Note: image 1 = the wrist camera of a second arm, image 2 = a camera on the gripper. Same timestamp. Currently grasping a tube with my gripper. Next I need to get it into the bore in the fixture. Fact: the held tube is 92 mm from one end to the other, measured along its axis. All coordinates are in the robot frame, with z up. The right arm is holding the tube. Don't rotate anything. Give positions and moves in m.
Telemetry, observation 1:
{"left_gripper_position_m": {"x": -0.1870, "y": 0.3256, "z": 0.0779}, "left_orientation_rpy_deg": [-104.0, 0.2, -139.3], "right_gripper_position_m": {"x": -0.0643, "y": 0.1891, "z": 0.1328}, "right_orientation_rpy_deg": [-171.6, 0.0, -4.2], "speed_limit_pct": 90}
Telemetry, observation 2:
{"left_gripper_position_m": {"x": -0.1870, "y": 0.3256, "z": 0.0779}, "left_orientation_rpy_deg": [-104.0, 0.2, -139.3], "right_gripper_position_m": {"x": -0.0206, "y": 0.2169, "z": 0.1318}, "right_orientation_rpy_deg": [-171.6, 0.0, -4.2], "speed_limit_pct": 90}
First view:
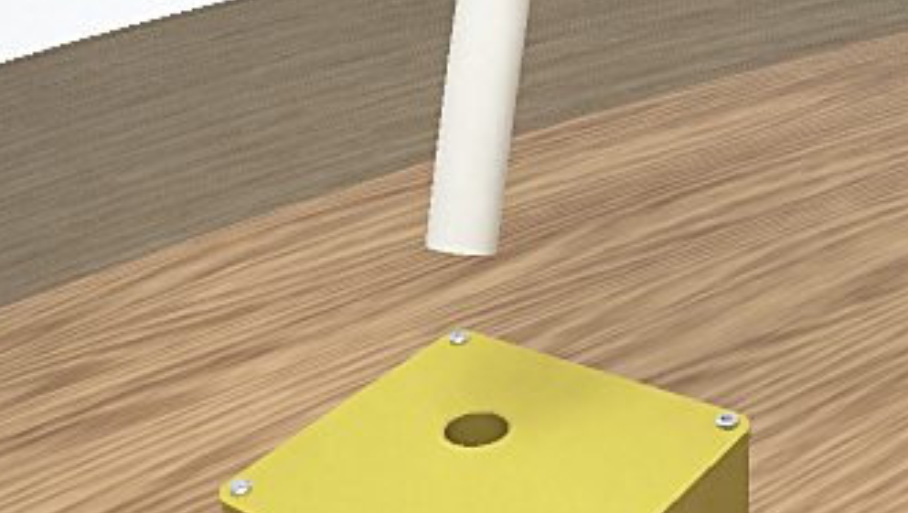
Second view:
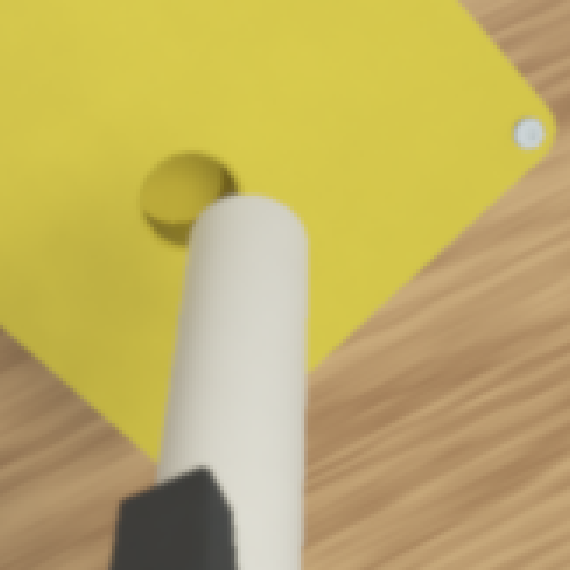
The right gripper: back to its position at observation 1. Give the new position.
{"x": -0.0643, "y": 0.1891, "z": 0.1328}
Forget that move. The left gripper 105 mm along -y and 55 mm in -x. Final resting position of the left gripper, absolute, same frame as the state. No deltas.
{"x": -0.2420, "y": 0.2206, "z": 0.0779}
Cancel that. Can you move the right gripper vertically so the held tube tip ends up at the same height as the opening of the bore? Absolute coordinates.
{"x": -0.0206, "y": 0.2169, "z": 0.0827}
